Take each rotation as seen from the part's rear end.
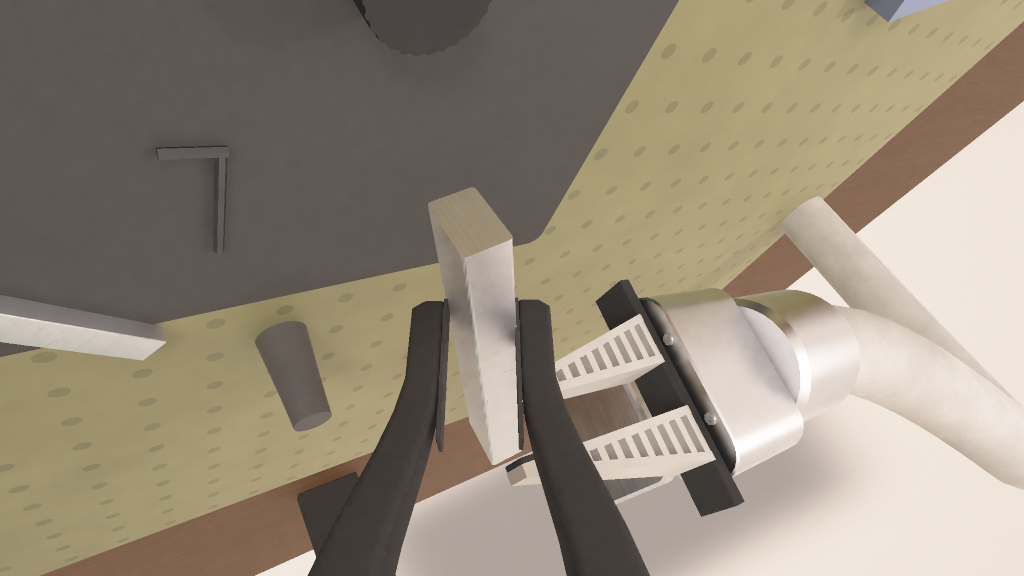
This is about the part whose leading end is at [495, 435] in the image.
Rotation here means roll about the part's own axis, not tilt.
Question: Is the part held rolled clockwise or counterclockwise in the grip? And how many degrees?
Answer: counterclockwise, 27°

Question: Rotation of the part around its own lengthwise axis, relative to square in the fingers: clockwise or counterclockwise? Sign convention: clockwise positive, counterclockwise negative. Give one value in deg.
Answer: -27
